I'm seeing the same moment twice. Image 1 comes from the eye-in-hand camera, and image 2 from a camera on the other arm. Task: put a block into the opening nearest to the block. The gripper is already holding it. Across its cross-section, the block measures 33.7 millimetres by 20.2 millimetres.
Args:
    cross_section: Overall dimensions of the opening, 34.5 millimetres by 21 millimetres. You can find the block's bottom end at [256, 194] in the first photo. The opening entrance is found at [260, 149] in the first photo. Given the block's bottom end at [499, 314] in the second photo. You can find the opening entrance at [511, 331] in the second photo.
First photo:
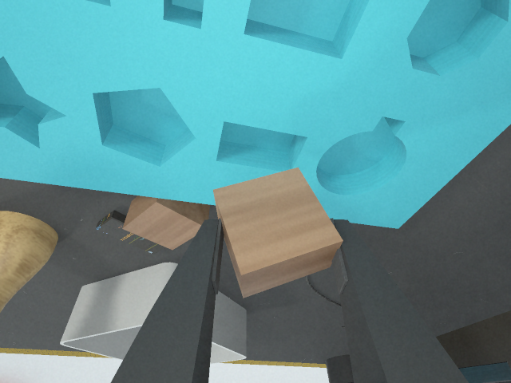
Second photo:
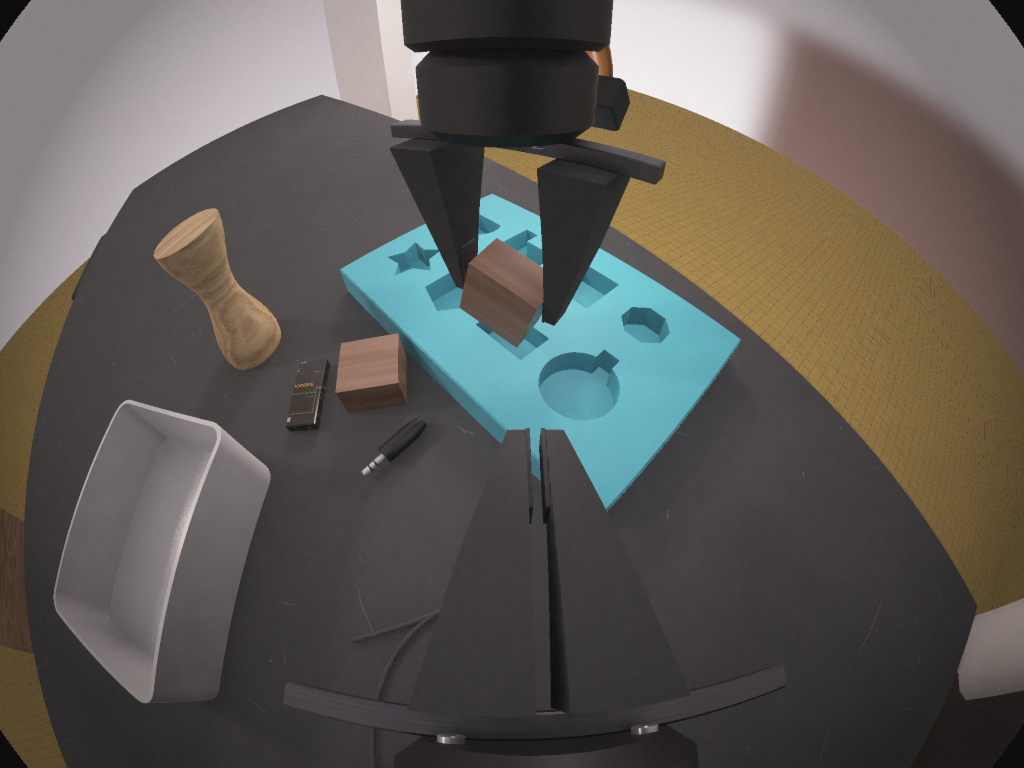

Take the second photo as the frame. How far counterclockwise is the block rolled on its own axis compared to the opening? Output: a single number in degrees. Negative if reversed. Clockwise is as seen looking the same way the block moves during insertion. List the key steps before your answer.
Across its leading end, its midline runs from [471, 295] to [527, 333]
Matched to the opening, that would run from [477, 290] to [522, 339]
So it's rolled about 14° counterclockwise
Answer: 14
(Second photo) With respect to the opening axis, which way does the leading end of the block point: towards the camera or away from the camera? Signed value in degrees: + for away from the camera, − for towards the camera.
13
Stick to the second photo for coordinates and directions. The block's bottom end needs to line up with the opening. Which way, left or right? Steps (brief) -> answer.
Leading end at [499, 314], opening at [511, 331]
Gap along the axis ≈ 18.5 mm
Pushed straight in, it lands at [500, 339]
Its miss has a component of 11.6 px left
Scale that way ≈ 1.91 px/mm
Offset = 11.6 / 1.91 = 6.1 mm
Answer: right
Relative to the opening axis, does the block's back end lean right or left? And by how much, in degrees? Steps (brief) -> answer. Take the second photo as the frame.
Leading end at [499, 314]
30 mm back along its center line: [513, 276]
If it were straight, that would be at [497, 264]
The difference has a component of 15.9 px right
At about 2.36 px/mm, that's 15.9 / 2.36 = 6.7 mm
Its back end leans asin(6.7 / 30) = 13° that way, so its leading end points left
Answer: right, 13 deg
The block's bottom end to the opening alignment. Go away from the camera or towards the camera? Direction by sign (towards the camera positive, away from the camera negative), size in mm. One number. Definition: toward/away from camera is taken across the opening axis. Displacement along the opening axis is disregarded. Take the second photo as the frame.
-5.4
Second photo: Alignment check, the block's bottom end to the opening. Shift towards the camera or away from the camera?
away
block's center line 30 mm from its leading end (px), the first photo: [286, 261]
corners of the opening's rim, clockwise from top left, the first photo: [223, 121], [307, 137], [290, 172], [216, 160]
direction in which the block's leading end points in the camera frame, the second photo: [-0.22, 0.37, 0.90]
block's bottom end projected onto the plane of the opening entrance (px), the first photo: [255, 163]
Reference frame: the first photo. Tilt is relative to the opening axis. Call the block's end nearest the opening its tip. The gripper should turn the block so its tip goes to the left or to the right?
So the tip goes to the right.
